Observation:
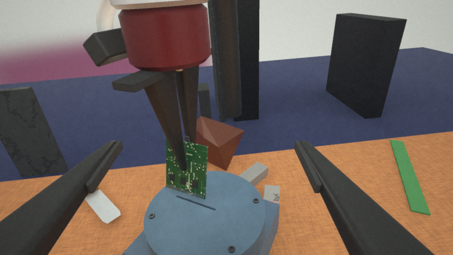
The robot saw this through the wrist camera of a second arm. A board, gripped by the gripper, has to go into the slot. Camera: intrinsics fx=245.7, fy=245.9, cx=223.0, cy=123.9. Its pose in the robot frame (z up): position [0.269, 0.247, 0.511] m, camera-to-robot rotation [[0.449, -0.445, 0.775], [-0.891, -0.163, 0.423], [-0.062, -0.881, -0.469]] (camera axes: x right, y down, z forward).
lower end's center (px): (185, 192)
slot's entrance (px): (195, 202)
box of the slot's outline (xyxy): [175, 195, 215, 210]
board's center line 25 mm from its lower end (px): (185, 170)
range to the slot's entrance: 27.1 cm
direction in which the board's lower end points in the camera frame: [-0.06, 0.96, 0.26]
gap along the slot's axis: 9 mm
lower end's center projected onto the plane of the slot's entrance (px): (186, 199)
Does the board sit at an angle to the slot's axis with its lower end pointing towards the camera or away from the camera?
towards
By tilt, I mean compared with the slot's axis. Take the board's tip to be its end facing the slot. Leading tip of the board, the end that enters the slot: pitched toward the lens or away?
Toward the lens
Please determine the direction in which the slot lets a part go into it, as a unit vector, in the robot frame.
[0.00, 0.00, -1.00]
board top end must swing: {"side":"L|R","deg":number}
{"side":"L","deg":10}
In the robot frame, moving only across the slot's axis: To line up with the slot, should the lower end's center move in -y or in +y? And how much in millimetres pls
11 mm -y
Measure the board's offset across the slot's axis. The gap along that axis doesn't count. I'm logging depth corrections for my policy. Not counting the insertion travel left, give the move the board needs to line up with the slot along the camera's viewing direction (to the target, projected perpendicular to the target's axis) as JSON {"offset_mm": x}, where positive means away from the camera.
{"offset_mm": -7}
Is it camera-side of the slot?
No.
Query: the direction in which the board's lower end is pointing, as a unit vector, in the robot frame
[-0.25, 0.01, -0.97]
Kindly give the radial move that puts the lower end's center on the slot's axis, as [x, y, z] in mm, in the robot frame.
[0.2, -11.1, 0.0]
